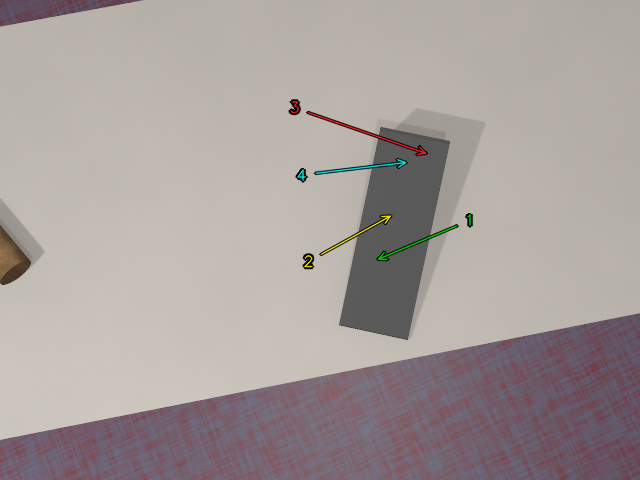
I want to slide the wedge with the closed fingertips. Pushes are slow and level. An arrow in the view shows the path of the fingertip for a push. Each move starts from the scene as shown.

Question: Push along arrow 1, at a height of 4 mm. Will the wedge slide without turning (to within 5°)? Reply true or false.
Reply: false

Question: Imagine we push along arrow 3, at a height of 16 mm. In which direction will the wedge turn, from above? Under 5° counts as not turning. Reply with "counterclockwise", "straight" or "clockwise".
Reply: clockwise

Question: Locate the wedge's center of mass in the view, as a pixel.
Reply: [398, 210]
